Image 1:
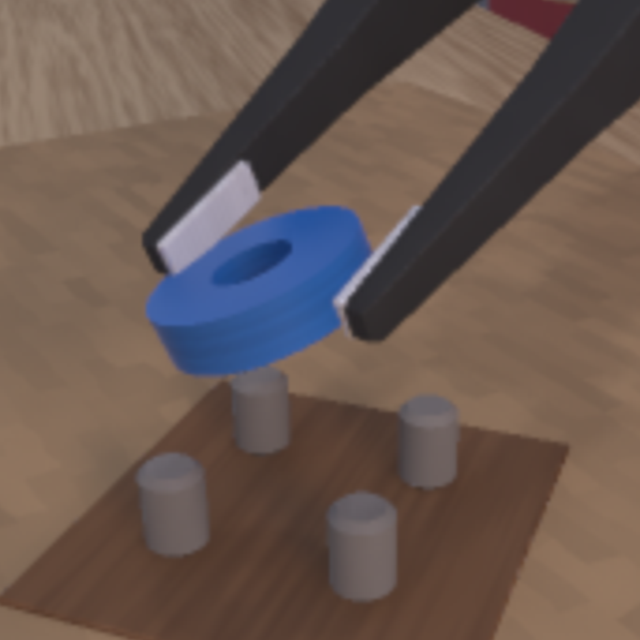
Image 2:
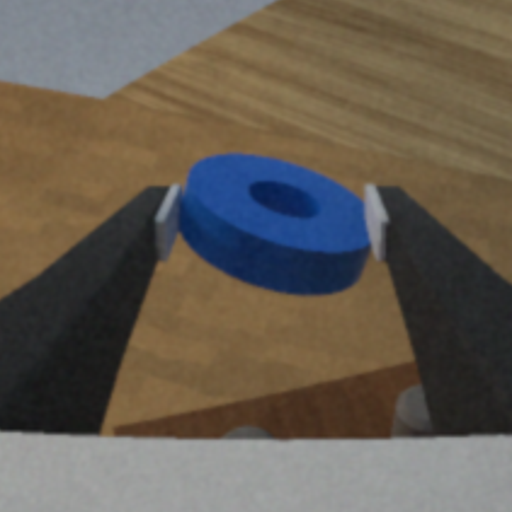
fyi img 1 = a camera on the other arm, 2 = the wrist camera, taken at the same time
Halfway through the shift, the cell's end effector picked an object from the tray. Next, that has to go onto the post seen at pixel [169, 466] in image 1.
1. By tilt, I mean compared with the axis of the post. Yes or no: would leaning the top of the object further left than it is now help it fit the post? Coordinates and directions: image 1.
no
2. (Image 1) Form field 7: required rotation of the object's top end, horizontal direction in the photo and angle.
Right, 20.9°
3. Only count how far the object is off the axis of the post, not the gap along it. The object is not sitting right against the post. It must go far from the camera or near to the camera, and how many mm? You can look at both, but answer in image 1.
Far from the camera, by 30 mm.
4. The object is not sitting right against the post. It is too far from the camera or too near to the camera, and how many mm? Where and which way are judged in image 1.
Too near to the camera, by 30 mm.
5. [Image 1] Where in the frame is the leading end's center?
[275, 312]
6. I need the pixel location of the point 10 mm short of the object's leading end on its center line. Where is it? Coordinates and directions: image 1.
[252, 263]
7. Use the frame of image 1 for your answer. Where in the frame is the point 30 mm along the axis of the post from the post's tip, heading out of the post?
[154, 344]
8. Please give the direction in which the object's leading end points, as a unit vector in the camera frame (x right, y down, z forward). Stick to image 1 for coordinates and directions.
[0.35, 0.79, 0.50]
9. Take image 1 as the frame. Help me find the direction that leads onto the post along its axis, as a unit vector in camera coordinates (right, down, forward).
[-0.01, 0.85, 0.52]
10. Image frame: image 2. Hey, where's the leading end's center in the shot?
[270, 241]
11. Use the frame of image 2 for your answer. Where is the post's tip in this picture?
[426, 402]
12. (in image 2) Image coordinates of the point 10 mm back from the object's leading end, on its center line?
[284, 199]
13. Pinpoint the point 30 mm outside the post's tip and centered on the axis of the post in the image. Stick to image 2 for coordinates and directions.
[442, 319]
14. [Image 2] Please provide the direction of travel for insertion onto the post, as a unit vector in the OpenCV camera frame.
[0.00, 0.77, 0.63]
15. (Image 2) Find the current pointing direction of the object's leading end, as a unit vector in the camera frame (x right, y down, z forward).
[-0.29, 0.86, 0.42]
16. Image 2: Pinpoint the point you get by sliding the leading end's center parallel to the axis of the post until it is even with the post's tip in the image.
[272, 390]
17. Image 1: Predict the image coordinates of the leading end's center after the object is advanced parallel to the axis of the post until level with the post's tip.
[287, 536]
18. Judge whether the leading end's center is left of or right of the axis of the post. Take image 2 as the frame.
Left
